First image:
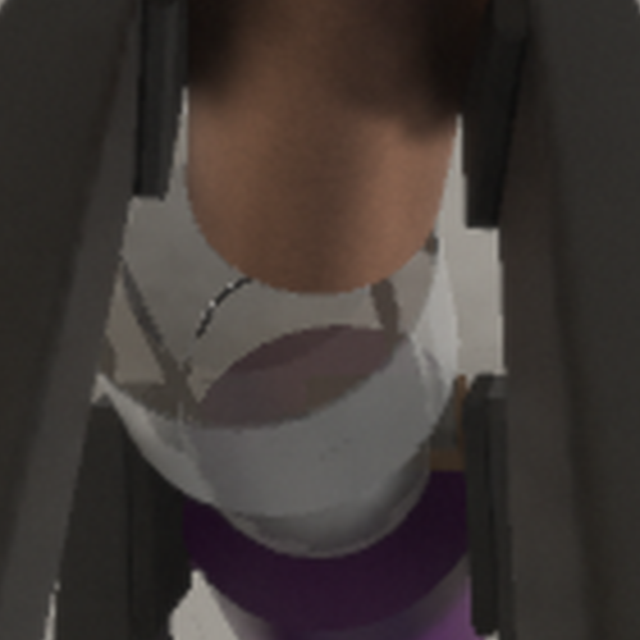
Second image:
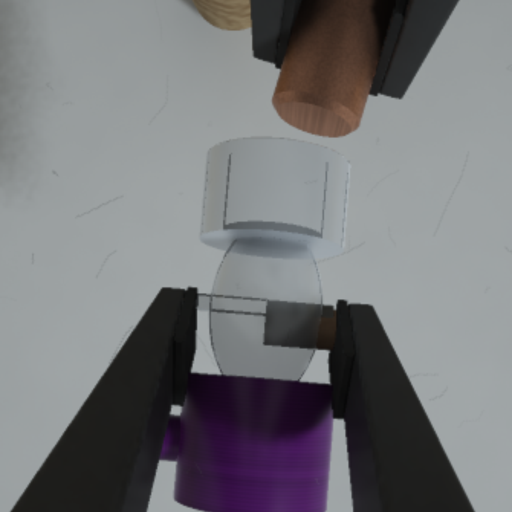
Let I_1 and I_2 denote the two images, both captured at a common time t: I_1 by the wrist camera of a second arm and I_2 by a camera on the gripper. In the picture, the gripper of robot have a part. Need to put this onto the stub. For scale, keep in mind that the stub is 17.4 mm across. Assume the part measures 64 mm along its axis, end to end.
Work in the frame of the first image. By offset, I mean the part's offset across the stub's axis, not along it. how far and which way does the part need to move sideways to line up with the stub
4.1 mm right
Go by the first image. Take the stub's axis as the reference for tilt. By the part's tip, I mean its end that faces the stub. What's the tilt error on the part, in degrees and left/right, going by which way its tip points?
12° left
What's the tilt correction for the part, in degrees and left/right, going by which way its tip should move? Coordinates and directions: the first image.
12° right
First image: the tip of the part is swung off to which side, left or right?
left
